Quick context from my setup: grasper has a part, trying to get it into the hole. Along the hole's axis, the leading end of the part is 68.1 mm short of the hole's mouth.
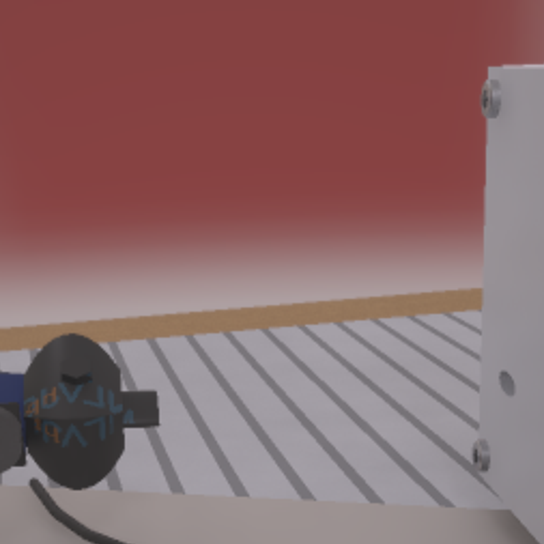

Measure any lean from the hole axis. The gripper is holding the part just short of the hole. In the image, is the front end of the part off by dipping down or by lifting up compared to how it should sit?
down
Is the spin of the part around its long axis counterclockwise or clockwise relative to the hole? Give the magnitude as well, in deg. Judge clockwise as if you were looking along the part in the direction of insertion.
28° clockwise
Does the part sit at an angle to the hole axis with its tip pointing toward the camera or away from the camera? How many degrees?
1° away
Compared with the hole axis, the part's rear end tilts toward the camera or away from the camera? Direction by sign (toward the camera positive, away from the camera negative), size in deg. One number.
1
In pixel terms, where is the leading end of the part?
(158, 408)
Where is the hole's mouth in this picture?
(507, 383)
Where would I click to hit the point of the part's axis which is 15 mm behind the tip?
(78, 411)
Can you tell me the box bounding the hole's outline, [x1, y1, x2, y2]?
[499, 370, 515, 396]
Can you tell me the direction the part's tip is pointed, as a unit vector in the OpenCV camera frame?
[0.99, -0.06, 0.11]
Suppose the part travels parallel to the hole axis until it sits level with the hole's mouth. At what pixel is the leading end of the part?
(507, 383)
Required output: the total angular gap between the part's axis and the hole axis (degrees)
2
